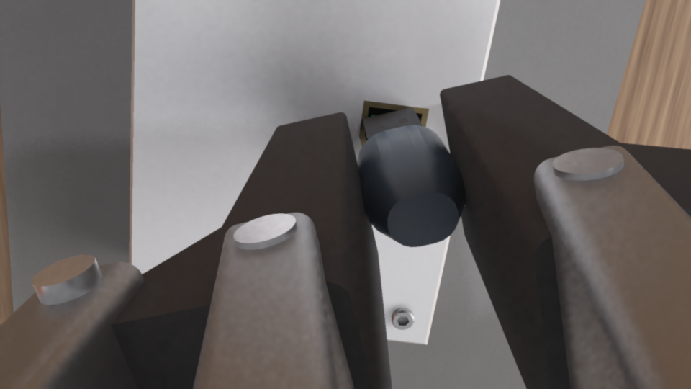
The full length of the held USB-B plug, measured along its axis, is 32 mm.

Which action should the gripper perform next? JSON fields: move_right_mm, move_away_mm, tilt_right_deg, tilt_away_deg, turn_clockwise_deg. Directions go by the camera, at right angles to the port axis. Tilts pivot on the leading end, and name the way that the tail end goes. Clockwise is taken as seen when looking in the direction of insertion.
{"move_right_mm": 0.0, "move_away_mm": 0.0, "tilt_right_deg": -2, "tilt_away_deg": -2, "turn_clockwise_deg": 20}
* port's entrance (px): [391, 133]
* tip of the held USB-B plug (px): [392, 134]
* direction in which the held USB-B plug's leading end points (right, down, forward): [-0.04, -0.39, 0.92]
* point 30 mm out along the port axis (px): [408, 206]
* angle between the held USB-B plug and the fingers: 3°
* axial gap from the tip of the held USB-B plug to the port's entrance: 0.4 mm
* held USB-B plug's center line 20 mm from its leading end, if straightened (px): [402, 177]
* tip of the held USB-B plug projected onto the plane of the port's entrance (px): [391, 133]
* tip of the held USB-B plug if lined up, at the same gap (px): [391, 134]
